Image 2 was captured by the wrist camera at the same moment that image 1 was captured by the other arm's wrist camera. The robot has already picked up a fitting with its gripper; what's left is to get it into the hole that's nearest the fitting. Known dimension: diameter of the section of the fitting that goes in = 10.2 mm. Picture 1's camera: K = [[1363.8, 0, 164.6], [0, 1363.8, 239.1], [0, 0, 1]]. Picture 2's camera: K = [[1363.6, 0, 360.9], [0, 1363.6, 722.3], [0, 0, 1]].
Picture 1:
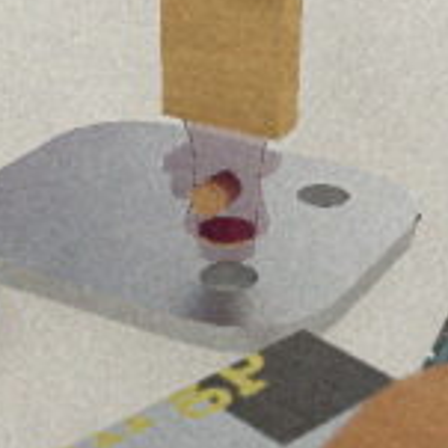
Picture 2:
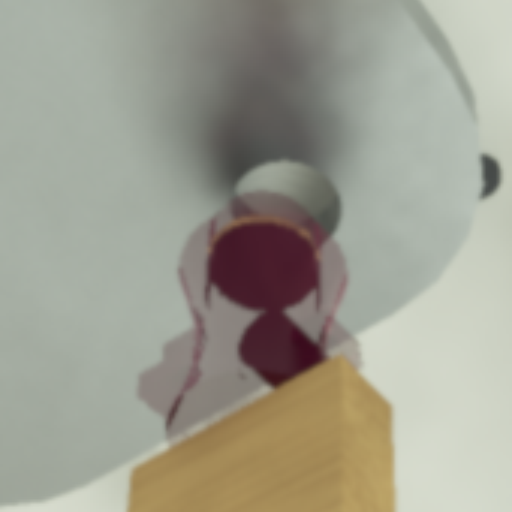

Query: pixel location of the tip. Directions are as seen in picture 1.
[226, 251]
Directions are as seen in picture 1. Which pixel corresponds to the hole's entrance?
[228, 276]
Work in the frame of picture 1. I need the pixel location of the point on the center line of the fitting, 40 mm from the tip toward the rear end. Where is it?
[230, 33]
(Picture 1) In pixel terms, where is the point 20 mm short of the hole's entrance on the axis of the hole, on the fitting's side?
[231, 173]
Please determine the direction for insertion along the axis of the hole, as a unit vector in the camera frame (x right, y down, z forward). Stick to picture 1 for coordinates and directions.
[0.00, 0.88, 0.47]
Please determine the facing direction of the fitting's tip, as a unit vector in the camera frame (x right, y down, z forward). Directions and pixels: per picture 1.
[0.01, 0.89, 0.47]
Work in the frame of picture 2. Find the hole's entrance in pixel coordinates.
[286, 209]
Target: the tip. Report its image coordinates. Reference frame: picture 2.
[264, 236]
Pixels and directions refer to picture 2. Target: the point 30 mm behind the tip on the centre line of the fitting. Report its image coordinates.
[256, 487]
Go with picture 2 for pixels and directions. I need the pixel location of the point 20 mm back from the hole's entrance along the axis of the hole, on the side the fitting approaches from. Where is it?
[283, 364]
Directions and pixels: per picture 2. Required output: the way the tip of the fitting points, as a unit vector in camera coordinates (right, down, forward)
[-0.01, -0.86, 0.51]
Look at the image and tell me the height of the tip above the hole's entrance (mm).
4.0 mm
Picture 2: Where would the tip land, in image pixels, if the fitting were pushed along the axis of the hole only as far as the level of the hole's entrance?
[265, 207]
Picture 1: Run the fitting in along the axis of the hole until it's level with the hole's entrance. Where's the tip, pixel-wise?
[225, 271]
